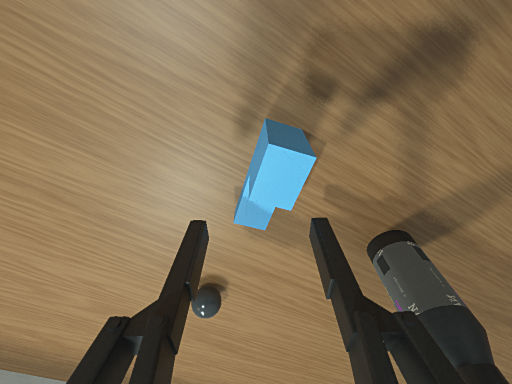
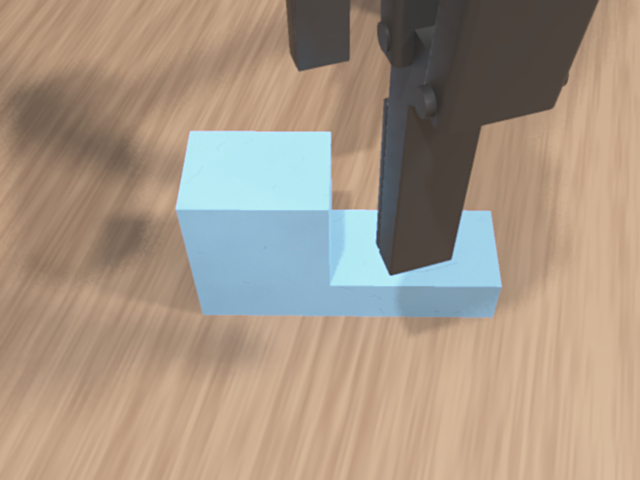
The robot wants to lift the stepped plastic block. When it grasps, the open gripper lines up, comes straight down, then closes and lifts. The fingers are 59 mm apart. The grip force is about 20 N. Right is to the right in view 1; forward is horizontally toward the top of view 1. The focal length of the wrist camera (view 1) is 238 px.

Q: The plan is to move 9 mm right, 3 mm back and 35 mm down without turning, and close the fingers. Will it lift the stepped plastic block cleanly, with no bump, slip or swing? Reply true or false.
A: false

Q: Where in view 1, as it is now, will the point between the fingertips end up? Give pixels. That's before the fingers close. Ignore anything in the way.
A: (271, 198)
